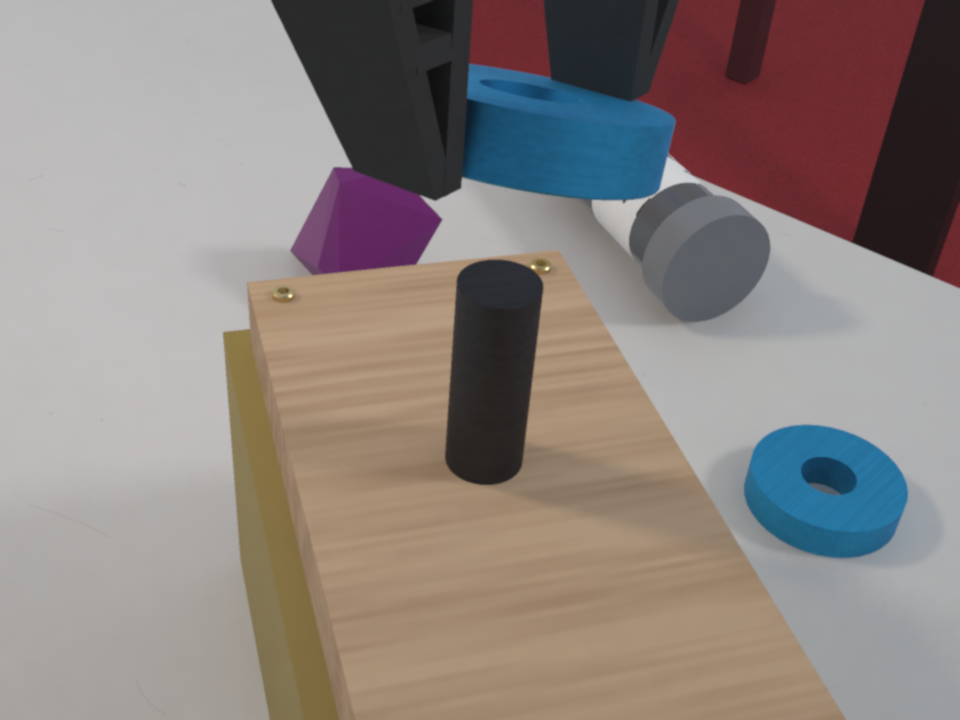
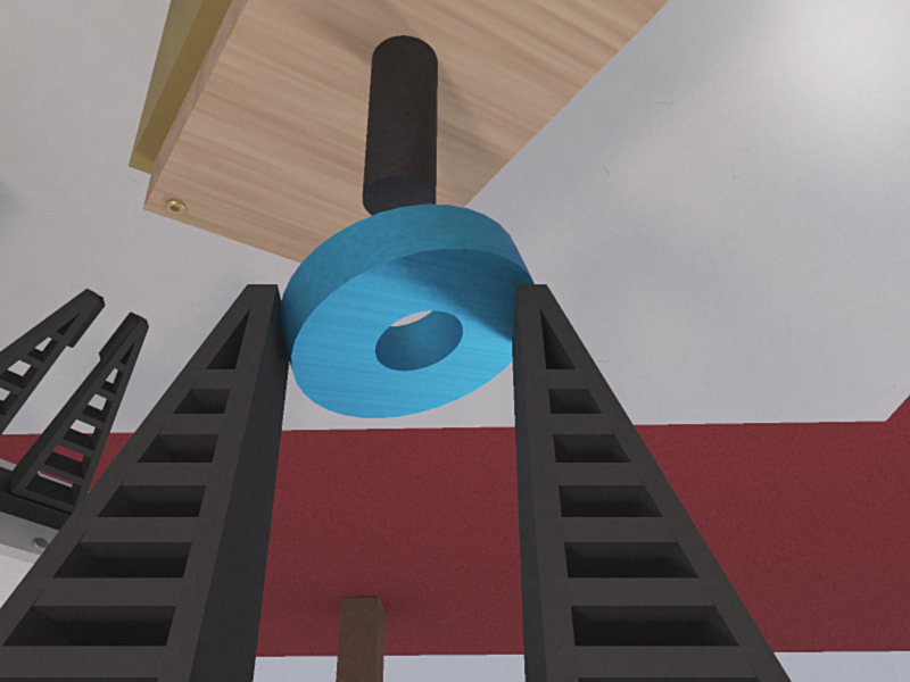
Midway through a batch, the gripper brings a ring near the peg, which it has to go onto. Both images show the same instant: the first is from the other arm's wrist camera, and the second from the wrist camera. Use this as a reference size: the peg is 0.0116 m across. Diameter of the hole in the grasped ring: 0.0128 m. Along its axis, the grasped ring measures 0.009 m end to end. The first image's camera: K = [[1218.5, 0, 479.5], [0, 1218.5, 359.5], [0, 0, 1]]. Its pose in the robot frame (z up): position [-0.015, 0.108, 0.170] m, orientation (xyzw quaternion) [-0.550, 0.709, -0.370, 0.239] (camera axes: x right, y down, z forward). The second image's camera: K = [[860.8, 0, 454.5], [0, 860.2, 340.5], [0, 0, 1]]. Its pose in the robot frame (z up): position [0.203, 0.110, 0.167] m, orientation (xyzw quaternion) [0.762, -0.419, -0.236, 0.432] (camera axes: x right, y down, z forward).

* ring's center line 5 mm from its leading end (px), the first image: (525, 120)
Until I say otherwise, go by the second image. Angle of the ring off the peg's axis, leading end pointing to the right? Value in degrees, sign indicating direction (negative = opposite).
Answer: -17
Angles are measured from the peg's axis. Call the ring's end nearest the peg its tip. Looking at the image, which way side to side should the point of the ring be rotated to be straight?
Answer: Right
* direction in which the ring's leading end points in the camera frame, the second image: [-0.30, -0.75, 0.58]
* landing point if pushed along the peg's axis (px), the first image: (505, 280)
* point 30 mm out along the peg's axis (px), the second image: (392, 369)
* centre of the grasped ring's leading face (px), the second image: (403, 297)
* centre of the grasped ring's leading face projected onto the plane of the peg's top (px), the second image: (406, 201)
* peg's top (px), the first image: (500, 283)
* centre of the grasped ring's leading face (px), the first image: (517, 160)
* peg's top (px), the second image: (399, 201)
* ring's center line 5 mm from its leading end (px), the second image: (412, 322)
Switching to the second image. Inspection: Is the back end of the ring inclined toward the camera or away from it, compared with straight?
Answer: The back end is inclined 8° toward the camera.
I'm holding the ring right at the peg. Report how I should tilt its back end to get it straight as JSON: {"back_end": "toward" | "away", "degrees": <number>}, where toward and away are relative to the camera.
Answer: {"back_end": "away", "degrees": 8}
